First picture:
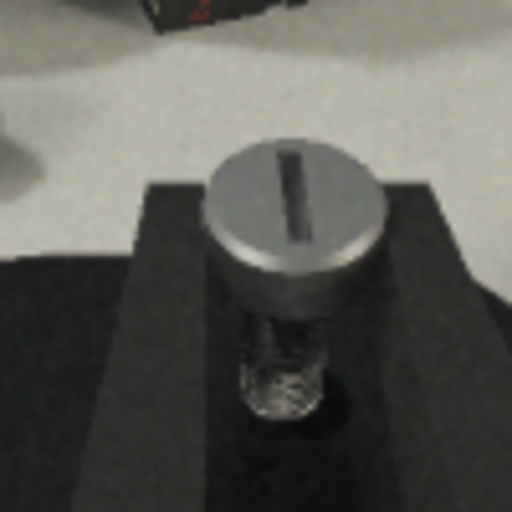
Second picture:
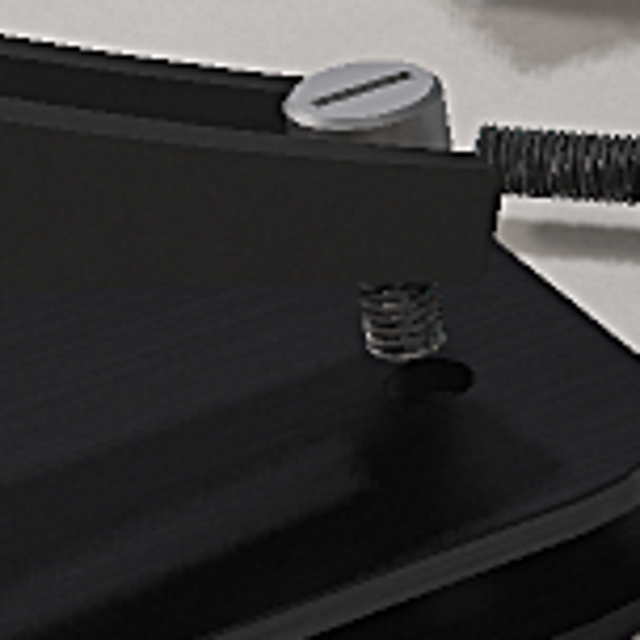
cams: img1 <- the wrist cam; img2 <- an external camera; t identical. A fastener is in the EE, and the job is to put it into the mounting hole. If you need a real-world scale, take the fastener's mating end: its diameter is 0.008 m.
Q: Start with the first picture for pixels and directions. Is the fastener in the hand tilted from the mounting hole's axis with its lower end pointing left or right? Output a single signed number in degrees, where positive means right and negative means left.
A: 4
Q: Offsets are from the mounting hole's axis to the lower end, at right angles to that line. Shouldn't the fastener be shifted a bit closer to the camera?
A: No
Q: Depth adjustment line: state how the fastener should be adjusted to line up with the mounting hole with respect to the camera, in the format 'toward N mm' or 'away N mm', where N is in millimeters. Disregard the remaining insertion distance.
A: away 1 mm
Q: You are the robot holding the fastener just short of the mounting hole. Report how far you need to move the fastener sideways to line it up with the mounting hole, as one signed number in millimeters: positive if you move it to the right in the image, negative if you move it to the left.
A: +3 mm
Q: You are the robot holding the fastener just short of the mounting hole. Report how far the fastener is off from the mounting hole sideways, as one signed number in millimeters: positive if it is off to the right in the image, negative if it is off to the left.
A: -3 mm
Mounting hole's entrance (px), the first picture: (307, 401)
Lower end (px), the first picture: (281, 388)
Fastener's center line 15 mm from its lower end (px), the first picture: (288, 290)
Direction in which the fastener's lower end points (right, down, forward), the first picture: [0.00, 0.66, 0.75]
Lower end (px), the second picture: (407, 343)
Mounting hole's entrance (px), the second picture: (429, 380)
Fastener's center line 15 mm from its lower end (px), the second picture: (383, 206)
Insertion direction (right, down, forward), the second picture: [0.00, 0.79, 0.61]
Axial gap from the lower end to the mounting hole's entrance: 3 mm
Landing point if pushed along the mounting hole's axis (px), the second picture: (411, 369)
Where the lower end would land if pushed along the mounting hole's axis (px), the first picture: (277, 405)
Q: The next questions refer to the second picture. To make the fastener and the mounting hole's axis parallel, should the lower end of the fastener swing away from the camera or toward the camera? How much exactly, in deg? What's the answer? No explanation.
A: Away, 4°
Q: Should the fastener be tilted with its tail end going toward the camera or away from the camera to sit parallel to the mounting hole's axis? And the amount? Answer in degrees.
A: Toward, 4°
